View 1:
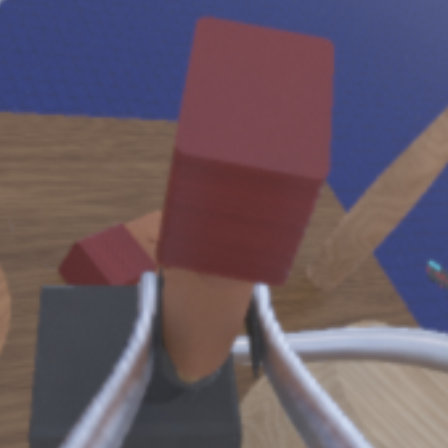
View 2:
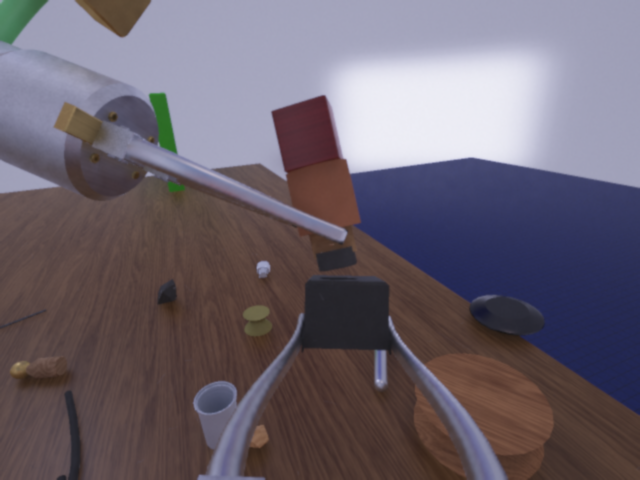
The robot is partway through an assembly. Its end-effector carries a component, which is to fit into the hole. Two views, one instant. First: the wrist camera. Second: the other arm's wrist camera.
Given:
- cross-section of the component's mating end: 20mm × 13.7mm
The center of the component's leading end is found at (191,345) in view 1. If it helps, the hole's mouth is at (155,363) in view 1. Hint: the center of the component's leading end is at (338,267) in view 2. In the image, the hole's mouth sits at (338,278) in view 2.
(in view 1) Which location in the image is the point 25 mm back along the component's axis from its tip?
(207,286)
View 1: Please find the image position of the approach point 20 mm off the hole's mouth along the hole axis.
(158,299)
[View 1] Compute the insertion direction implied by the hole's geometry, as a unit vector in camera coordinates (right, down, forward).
[-0.03, 0.83, 0.55]
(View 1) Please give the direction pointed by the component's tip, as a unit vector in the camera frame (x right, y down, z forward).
[-0.10, 0.68, 0.73]
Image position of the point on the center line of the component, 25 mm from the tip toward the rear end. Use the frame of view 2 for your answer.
(327,219)
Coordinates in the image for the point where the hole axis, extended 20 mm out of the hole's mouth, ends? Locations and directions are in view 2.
(338,240)
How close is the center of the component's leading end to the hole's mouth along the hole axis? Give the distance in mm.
6.1 mm
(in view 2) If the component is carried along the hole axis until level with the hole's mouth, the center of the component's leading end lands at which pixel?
(338,279)
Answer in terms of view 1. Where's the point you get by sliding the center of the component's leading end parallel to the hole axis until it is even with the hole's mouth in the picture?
(189,364)
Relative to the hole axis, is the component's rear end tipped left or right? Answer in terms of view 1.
Right
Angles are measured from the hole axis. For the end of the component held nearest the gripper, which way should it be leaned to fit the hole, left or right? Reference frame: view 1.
left
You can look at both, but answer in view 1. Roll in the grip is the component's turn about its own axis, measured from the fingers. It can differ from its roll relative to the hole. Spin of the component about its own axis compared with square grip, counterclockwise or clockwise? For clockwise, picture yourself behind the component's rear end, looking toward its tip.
Clockwise
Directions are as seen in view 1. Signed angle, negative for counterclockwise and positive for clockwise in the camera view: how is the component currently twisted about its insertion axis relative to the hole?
10.4°
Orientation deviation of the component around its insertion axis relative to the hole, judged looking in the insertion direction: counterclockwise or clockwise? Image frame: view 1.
clockwise
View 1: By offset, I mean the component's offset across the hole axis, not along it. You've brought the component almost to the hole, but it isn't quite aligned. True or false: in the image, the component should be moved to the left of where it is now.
True
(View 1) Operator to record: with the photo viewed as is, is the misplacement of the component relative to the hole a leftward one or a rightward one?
Rightward
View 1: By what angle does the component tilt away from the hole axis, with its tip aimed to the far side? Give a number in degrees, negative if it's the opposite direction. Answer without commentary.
13.3
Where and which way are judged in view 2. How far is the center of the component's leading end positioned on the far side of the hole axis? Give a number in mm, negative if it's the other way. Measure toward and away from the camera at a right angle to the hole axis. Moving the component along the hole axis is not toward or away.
-7.5
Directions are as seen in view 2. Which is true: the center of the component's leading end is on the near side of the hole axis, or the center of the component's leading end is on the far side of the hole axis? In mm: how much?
7.5 mm to the near side
